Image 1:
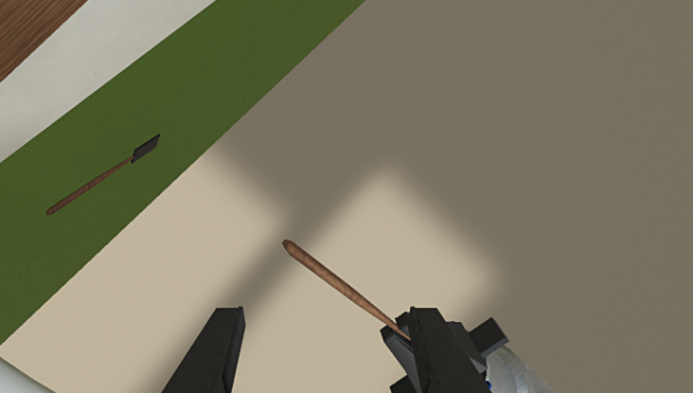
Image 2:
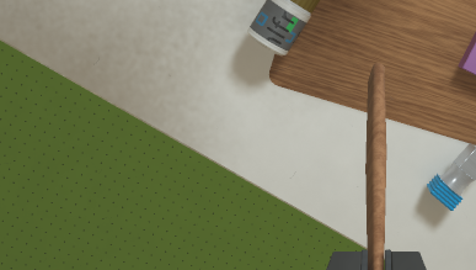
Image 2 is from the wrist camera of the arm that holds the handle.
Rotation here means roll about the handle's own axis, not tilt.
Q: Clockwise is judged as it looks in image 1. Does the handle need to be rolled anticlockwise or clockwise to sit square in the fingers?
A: clockwise
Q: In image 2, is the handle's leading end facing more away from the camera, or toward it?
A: away
